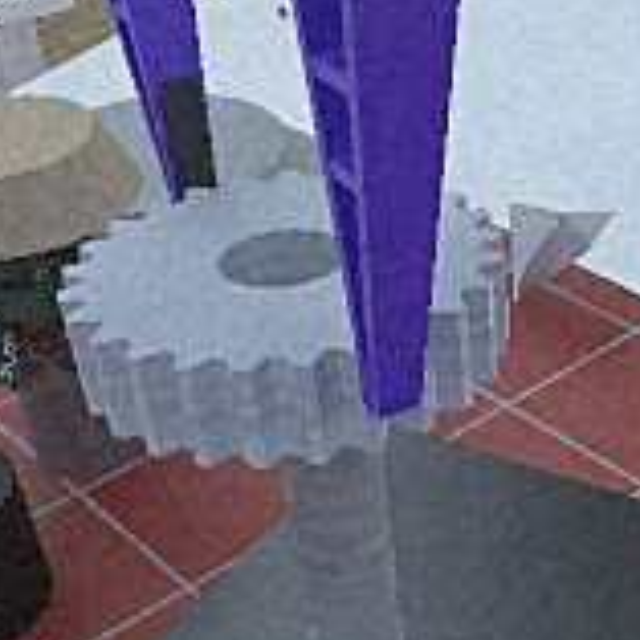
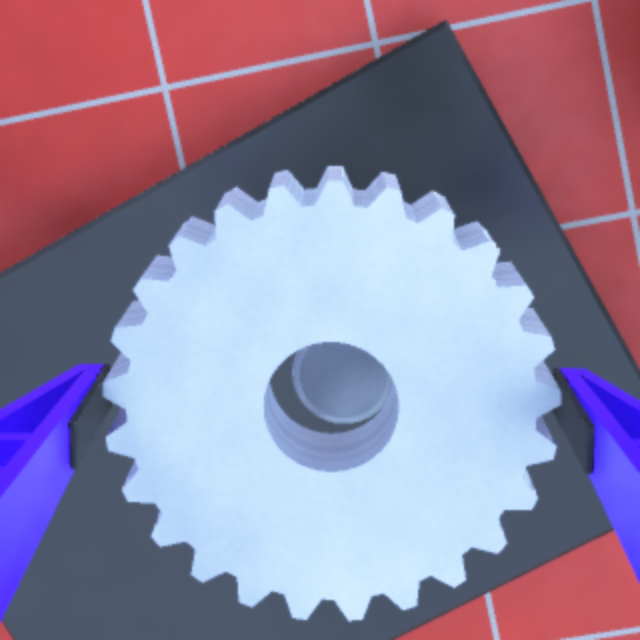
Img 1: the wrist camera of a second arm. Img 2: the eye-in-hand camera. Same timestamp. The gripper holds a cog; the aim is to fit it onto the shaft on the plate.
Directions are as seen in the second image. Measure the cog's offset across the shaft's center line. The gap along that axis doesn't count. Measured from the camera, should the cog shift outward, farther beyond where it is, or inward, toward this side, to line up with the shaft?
Outward
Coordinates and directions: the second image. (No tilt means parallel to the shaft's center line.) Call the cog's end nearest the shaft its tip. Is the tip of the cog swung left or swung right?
It's swung left.
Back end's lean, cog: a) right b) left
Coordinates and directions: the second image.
a
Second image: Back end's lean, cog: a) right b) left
a
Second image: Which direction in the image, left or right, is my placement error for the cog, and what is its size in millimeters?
Left, 1.4 mm
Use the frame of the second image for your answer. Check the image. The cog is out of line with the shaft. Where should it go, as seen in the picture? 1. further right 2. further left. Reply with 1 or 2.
1
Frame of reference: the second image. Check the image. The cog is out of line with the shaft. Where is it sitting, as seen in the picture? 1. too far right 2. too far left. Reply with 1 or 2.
2
